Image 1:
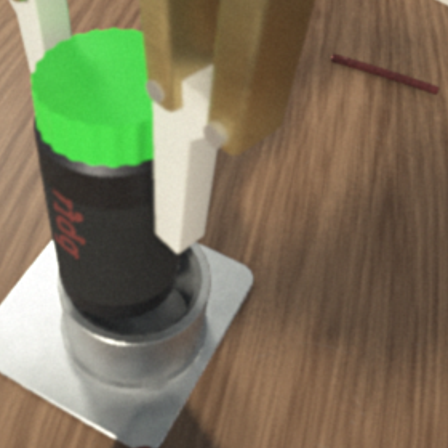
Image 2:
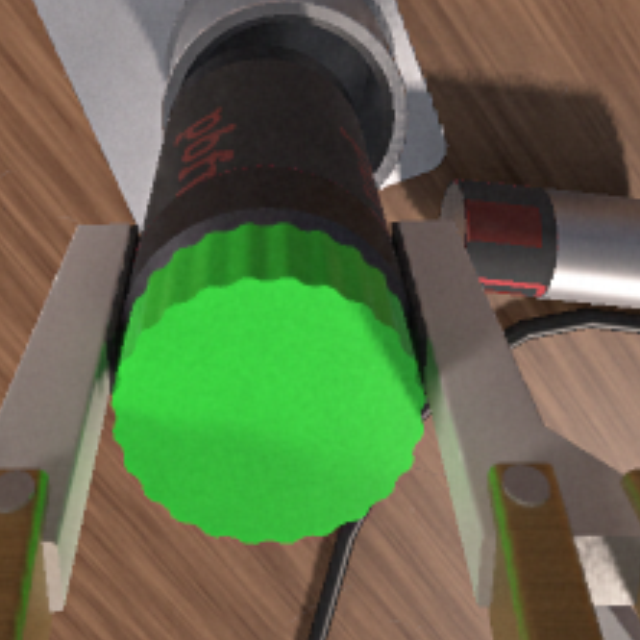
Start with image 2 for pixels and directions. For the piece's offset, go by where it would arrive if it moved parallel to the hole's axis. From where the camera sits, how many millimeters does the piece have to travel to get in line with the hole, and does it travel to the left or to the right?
4.8 mm, to the right
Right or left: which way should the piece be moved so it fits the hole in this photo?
right
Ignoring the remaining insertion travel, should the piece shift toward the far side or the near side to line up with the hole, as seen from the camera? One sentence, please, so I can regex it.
It should shift toward the near side.
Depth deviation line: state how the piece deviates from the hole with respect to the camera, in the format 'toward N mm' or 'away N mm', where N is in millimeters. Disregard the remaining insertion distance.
away 2.6 mm
